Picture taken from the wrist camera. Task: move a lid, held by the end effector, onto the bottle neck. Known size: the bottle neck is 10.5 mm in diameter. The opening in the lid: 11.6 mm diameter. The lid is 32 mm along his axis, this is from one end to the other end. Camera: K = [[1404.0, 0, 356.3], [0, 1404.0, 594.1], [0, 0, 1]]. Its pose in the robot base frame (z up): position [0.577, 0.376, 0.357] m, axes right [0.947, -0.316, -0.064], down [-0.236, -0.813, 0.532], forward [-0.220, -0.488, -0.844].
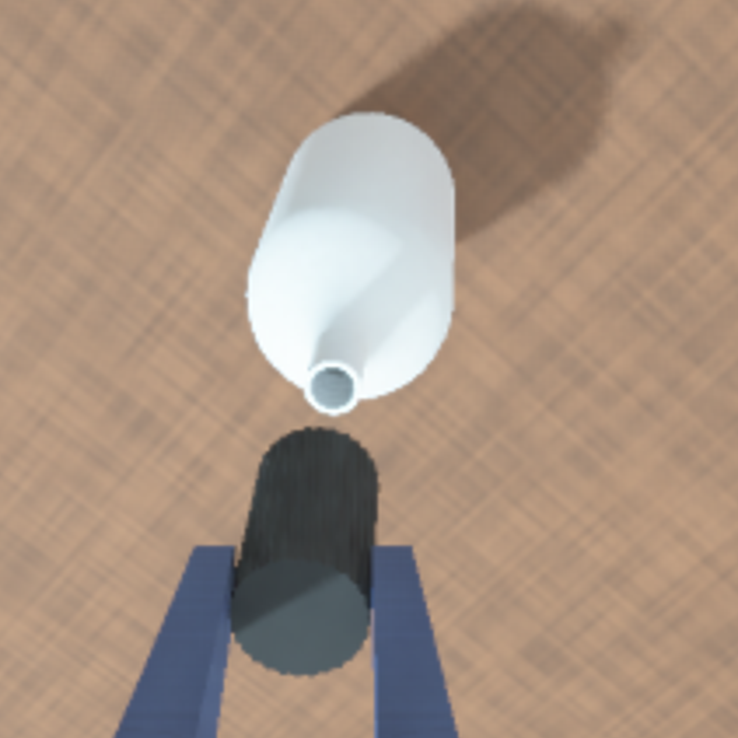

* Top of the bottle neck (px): (332, 388)
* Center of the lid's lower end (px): (318, 481)
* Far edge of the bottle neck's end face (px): (327, 413)
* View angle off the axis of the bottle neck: 24°
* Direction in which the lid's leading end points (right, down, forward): [0.04, -0.54, 0.84]
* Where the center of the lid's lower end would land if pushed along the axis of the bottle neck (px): (356, 275)
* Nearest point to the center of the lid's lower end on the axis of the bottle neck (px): (288, 620)
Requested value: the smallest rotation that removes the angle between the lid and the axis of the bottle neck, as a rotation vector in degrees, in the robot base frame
[-1, -1, 0]
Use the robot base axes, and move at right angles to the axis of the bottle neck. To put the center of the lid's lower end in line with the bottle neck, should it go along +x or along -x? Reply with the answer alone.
-x
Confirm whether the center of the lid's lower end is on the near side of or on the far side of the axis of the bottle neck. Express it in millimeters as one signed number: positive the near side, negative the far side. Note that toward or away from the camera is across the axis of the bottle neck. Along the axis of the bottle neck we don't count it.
22.1
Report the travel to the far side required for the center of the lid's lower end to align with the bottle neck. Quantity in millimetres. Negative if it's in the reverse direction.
22.1
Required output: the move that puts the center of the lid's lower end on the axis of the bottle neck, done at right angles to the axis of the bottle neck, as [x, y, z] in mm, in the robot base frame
[-11.1, -19.1, 0.0]
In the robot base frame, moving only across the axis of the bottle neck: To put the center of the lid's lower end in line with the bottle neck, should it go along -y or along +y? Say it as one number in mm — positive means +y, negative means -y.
-19.1
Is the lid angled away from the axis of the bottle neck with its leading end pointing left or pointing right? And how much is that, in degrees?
1° left
